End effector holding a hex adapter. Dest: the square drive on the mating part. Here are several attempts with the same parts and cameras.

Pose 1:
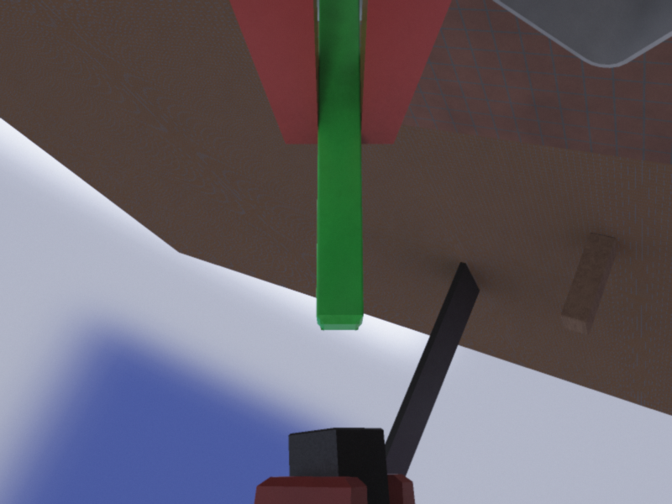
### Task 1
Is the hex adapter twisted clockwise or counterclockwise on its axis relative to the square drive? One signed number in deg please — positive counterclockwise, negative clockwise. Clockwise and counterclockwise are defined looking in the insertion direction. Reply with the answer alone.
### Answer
0.3
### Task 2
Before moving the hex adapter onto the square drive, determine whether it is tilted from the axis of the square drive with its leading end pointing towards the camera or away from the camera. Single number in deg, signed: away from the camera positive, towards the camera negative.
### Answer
4.4
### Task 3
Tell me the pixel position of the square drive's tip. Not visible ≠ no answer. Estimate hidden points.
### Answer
[339, 327]
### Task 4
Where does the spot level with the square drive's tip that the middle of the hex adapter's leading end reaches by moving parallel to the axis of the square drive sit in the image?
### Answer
[336, 334]
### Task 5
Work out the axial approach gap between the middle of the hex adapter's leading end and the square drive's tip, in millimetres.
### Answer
13.9 mm

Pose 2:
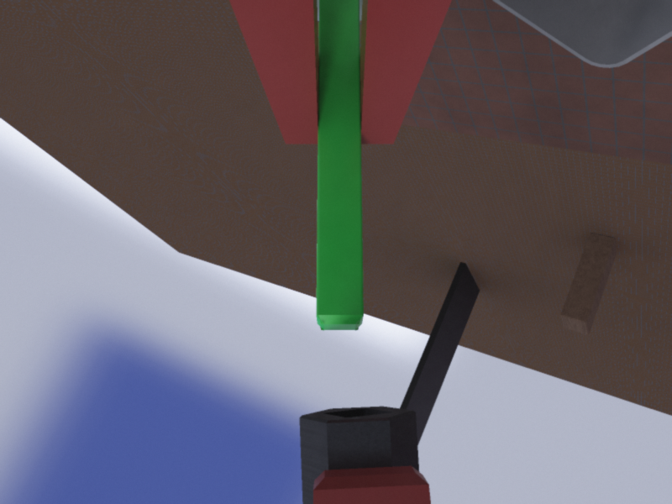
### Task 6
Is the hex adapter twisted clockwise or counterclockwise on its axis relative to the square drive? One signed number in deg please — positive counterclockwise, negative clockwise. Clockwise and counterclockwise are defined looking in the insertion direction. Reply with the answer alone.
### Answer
-28.4
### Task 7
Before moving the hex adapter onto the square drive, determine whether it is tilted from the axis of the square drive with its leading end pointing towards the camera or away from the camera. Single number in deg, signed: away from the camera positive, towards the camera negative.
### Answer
-10.5
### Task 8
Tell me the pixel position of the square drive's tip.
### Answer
[339, 327]
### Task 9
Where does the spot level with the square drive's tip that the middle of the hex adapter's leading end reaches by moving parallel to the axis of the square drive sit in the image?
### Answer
[356, 321]
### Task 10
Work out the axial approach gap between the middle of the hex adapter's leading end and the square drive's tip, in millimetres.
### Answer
11.7 mm

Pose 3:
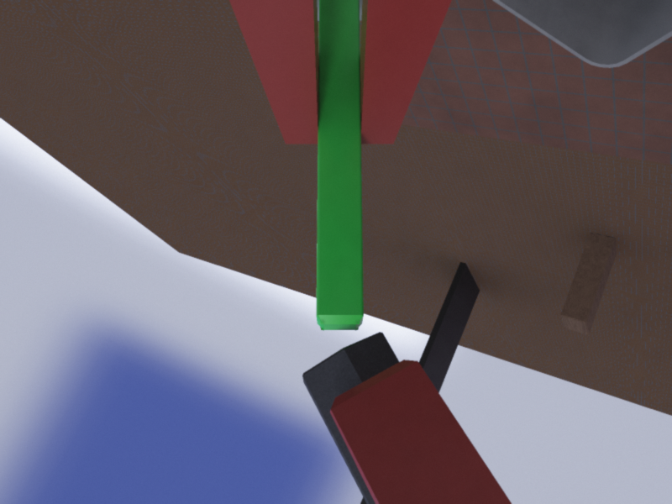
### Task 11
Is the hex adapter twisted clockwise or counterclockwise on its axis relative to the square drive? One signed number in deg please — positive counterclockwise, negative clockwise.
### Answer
-1.6
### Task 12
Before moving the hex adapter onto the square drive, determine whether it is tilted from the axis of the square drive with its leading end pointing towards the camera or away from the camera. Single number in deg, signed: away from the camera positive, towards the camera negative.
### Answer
-0.7
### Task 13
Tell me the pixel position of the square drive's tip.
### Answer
[339, 327]
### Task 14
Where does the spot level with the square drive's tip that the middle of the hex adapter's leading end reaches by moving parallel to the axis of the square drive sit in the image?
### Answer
[341, 335]
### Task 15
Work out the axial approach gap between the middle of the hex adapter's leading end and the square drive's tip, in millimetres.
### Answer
3.1 mm

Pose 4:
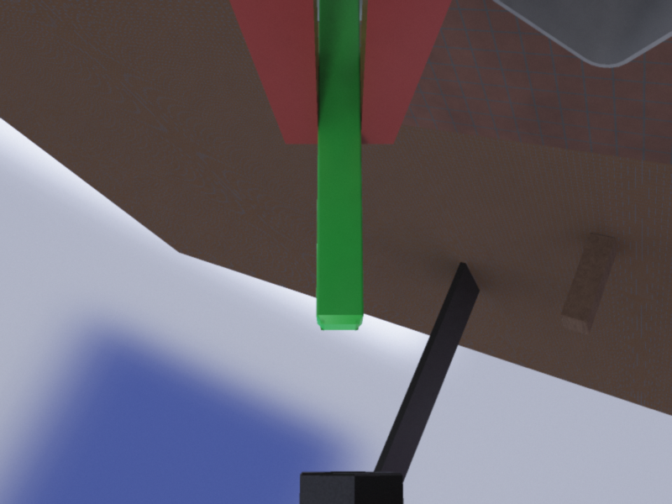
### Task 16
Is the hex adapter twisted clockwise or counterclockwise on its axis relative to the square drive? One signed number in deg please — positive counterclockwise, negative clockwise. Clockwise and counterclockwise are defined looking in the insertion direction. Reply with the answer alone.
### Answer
-3.5
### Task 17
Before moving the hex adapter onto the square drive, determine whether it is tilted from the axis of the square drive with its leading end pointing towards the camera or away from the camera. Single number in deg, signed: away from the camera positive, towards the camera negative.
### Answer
0.0
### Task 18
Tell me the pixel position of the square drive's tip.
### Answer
[339, 327]
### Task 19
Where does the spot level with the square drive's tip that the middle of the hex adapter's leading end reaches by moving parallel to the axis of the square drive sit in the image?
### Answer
[348, 328]
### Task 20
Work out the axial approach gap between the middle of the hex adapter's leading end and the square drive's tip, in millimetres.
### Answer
18.9 mm

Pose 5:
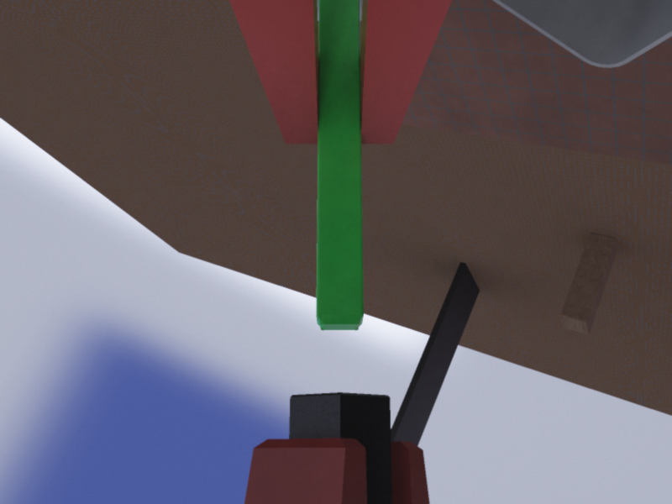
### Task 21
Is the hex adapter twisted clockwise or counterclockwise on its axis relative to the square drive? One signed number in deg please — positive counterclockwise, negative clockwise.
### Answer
0.0
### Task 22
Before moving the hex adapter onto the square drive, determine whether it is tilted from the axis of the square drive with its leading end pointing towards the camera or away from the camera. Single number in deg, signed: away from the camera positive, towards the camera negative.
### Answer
-0.1
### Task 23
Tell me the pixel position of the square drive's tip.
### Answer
[339, 327]
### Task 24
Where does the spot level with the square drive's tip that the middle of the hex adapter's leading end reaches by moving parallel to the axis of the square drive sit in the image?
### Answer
[339, 327]
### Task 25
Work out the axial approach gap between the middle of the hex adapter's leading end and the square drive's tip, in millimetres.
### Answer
9.4 mm

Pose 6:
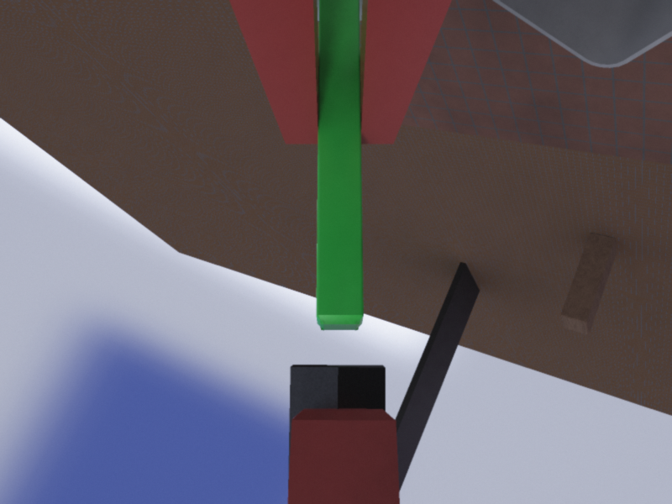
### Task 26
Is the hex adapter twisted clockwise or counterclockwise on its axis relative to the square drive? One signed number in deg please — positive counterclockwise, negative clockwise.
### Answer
0.0
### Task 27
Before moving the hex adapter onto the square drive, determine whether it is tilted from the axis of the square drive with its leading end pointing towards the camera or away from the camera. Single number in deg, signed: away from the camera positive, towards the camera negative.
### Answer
-7.6
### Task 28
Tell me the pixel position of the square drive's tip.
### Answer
[339, 327]
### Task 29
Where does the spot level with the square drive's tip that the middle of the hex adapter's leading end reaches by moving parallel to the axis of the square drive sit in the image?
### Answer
[337, 331]
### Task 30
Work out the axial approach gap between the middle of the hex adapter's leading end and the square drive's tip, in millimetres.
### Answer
4.7 mm
